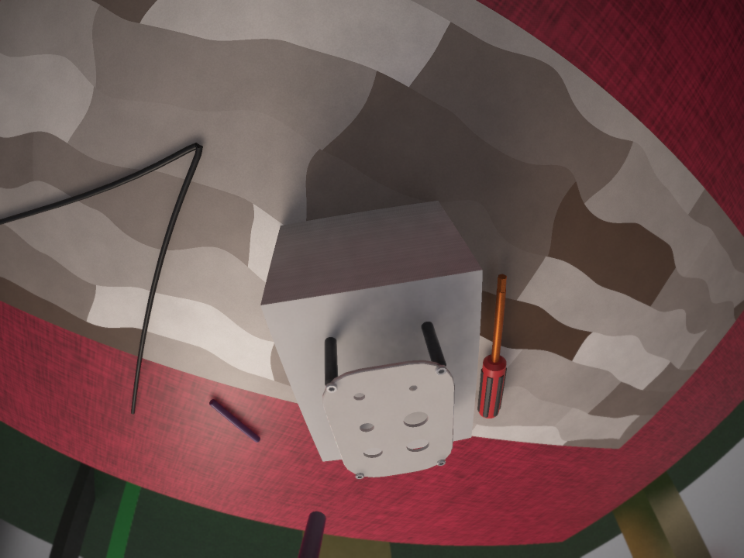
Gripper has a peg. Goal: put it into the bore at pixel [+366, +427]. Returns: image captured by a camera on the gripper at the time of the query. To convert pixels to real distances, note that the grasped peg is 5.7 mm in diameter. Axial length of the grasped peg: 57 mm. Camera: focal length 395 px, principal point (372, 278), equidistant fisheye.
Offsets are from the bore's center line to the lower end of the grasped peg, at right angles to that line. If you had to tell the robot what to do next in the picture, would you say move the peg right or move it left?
I'd say move it right.
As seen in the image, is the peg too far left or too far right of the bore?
Too far left
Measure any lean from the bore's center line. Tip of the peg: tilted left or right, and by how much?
Right by 5°
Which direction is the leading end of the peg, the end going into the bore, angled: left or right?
right
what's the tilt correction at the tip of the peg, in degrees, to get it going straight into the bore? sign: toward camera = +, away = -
+32°
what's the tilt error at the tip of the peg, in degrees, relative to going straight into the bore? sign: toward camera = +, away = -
-32°
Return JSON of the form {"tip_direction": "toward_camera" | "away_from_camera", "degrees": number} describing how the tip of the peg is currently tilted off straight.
{"tip_direction": "away_from_camera", "degrees": 32}
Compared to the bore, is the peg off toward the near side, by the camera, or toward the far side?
Toward the near side, 7 mm.
